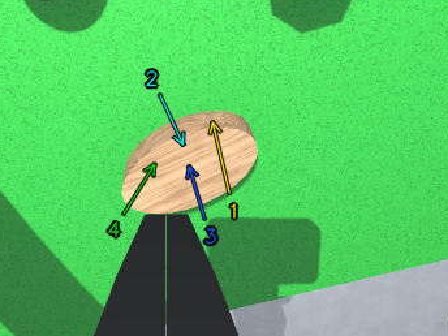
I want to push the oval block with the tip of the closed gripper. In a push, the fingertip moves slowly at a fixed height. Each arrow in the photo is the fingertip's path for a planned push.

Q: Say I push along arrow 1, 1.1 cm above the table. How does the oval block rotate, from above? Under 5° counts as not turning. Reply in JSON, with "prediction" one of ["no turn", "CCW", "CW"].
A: {"prediction": "CCW"}
